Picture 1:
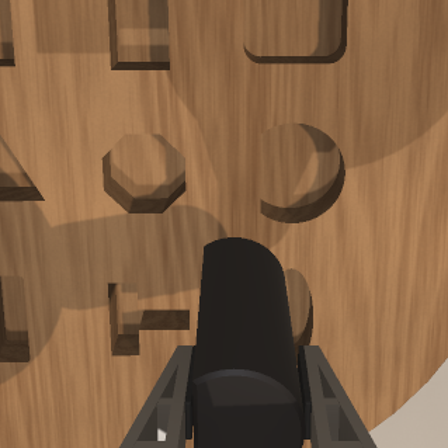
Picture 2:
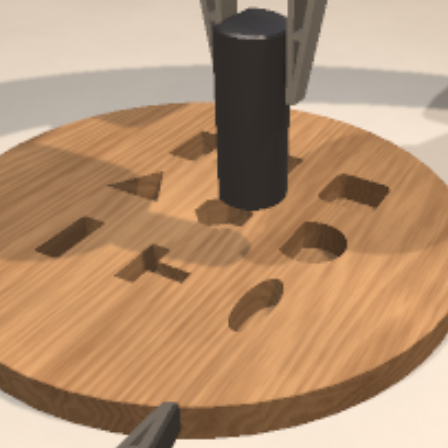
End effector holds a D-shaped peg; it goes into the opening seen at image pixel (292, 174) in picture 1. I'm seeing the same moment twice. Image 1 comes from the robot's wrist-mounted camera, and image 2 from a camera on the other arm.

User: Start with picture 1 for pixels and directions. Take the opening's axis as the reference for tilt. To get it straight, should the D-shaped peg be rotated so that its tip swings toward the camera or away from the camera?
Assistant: Away from the camera
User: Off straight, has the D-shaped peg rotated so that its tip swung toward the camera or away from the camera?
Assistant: Toward the camera
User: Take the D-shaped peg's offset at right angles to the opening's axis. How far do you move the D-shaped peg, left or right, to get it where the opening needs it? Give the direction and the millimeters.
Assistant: 18.4 mm right
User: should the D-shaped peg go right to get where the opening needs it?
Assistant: yes
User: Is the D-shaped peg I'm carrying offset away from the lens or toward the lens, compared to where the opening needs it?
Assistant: It's offset away from the lens.
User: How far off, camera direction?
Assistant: 19.7 mm too far from the camera.
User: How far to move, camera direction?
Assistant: 19.7 mm toward the camera.
